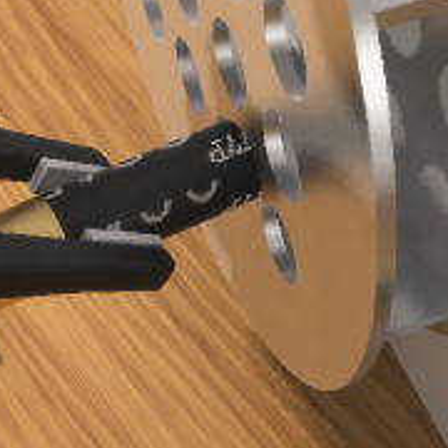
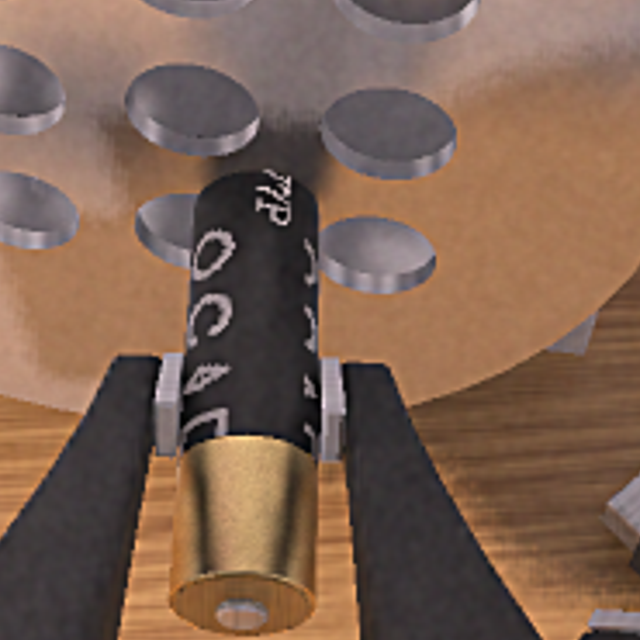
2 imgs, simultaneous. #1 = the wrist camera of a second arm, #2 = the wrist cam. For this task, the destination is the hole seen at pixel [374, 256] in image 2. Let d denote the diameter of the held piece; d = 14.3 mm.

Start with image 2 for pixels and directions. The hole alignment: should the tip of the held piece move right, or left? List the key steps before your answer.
Tip at [256, 209], hole at [374, 256]
Gap along the axis ≈ 0.9 mm
Pushed straight in, it lands at [257, 203]
Its miss has a component of 123.1 px left
Scale that way ≈ 8.62 px/mm
Offset = 123.1 / 8.62 = 14.3 mm
Final answer: right

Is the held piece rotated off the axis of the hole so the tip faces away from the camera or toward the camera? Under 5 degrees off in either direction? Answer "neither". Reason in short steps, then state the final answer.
If it were straight, the held piece would be seen about 51° from end-on
It's seen about 50° from end-on
Its tail end leans 51 - 50 = 1° toward the camera, so its tip points away from the camera
Final answer: neither

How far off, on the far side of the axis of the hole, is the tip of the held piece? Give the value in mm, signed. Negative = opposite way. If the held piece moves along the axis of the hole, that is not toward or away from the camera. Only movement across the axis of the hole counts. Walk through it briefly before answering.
Image 2: tip at [256, 209], hole at [374, 256]
Image 1: tip at [242, 159], hole at [279, 243]
Let g be the gap along the axis, d the offset away from image 2's camera, and s the offset to the right in image 2
s ≈ -14.3 mm
In image 2 it looks -3.5 mm out along the axis: 0.79 g + 0.61 d + 0.03 s = -3.5
In image 1 it looks -15.5 mm across the axis (down is positive): 0.54 d + 0.84 s = -15.5
Solving: g = 1.1 mm, d = -6.5 mm
Final answer: -6.5

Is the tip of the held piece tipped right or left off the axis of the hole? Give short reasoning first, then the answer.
Tip at [256, 209]
50 mm back along its center line: [242, 607]
If it were straight, that would be at [180, 607]
The difference has a component of 61.6 px right
At about 10.35 px/mm, that's 61.6 / 10.35 = 6.0 mm
Its tail end leans asin(6.0 / 50) = 7° that way, so its tip points left
Final answer: left

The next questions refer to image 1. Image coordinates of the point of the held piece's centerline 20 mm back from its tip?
[138, 203]

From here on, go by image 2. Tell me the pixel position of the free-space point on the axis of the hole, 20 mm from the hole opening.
[355, 398]

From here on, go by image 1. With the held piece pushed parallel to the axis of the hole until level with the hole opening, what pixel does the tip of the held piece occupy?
[247, 157]

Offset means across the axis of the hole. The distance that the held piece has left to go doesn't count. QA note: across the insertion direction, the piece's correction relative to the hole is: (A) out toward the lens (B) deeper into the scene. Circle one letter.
A

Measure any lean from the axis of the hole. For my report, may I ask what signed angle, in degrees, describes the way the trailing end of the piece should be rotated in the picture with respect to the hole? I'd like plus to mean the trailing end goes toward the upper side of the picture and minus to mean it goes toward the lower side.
+5°

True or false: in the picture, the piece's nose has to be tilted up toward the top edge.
False
